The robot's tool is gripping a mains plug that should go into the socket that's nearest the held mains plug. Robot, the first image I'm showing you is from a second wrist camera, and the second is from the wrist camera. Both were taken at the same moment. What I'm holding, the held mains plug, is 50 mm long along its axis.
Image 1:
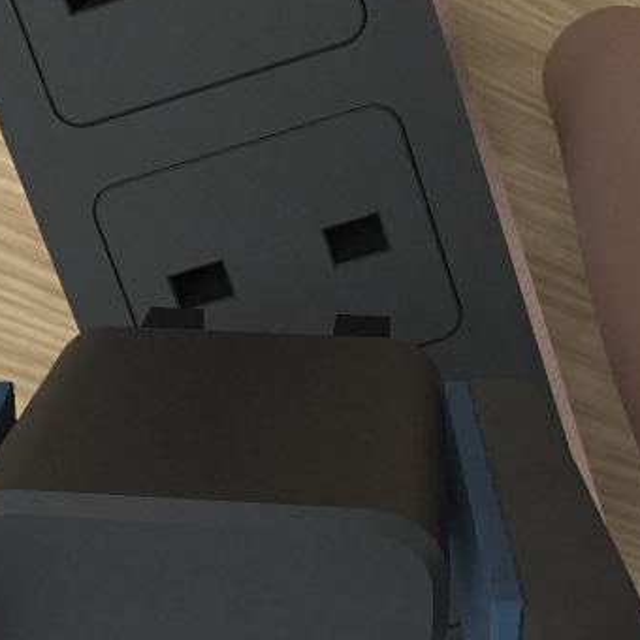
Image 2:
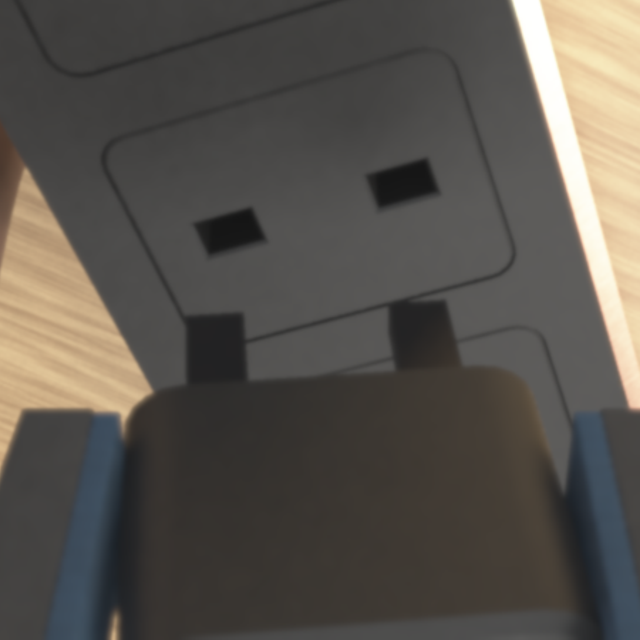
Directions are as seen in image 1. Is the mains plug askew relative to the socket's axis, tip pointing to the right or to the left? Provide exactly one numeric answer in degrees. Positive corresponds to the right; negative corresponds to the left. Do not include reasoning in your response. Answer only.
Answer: 4
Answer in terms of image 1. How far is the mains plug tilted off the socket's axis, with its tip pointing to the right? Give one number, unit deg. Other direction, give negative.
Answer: 4
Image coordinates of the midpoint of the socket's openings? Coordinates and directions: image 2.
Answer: (314, 210)
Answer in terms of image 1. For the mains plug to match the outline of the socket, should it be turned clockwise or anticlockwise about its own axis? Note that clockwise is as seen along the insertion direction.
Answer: anticlockwise
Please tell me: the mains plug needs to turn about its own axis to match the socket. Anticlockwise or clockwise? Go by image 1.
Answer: anticlockwise
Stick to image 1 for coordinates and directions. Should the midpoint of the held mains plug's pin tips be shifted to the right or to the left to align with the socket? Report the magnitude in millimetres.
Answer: 0.2 mm right
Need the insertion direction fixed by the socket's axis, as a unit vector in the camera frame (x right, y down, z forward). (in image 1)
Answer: [0.02, -0.22, 0.97]
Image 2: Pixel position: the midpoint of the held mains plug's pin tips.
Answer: (316, 318)
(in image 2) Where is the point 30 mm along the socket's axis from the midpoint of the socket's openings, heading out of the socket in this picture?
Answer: (315, 379)
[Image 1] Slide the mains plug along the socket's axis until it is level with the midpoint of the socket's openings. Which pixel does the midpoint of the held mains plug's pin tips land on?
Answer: (277, 264)
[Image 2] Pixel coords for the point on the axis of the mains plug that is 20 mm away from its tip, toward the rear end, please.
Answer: (332, 445)
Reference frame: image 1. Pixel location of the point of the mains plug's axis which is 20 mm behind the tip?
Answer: (245, 409)
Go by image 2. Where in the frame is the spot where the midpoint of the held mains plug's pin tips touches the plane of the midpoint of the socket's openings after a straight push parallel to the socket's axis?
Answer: (315, 209)
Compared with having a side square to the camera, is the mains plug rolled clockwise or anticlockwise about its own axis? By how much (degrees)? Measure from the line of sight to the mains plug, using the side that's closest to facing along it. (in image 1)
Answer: 15° anticlockwise
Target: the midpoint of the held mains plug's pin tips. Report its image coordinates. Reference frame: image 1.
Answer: (270, 325)
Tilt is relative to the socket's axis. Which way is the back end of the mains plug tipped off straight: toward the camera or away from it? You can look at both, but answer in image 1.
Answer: The back end is tipped away from the camera.
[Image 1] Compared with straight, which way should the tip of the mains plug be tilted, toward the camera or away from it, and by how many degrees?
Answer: Away from the camera, 2°
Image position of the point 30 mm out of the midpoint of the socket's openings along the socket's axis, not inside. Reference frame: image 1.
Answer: (267, 360)
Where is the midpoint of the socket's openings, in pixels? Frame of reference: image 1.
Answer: (278, 263)
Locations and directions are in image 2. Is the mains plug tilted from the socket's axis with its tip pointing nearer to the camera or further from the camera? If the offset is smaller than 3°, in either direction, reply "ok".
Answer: ok
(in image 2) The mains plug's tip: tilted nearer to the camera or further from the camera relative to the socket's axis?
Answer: further
